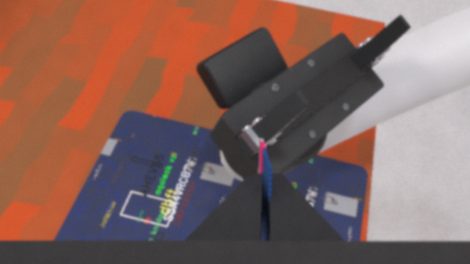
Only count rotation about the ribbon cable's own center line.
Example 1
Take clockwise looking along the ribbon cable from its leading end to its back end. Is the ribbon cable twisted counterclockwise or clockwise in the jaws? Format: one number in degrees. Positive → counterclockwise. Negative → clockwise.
+2
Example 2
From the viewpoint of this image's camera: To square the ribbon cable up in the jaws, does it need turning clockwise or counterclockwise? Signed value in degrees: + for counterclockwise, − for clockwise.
+2
